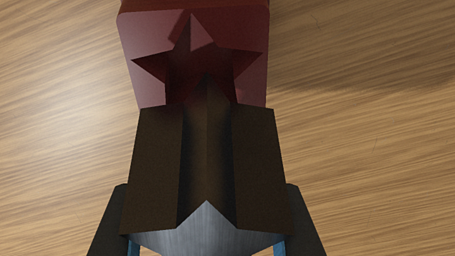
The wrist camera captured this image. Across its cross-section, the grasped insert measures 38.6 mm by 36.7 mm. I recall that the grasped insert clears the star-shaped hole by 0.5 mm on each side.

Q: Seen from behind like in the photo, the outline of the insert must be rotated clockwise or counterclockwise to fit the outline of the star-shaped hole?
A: counterclockwise

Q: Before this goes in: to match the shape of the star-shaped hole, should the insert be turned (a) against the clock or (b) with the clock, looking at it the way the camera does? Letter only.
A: a

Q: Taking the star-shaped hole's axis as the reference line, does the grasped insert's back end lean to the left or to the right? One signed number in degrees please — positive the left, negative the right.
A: 0

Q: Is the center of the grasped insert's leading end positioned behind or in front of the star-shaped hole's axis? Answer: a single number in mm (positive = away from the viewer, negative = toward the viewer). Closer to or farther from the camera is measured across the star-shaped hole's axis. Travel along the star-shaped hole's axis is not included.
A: 8

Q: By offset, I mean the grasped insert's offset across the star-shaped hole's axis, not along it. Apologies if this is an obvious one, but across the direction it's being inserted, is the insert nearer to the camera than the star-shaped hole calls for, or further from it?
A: further

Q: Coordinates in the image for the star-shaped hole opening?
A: [198, 73]

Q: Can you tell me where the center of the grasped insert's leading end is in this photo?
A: [206, 123]

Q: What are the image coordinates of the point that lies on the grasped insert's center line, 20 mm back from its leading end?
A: [206, 178]

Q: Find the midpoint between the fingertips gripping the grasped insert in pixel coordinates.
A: [206, 190]

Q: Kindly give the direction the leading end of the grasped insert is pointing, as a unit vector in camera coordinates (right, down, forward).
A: [0.00, -0.70, 0.71]

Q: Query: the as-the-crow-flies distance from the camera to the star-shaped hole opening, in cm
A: 12.3 cm

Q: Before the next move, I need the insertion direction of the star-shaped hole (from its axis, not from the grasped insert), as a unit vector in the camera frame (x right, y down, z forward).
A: [0.01, -0.68, 0.73]

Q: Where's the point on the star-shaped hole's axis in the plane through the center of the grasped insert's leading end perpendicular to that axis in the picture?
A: [197, 104]

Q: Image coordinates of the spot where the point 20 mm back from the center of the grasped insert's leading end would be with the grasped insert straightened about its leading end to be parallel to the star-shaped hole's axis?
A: [206, 177]
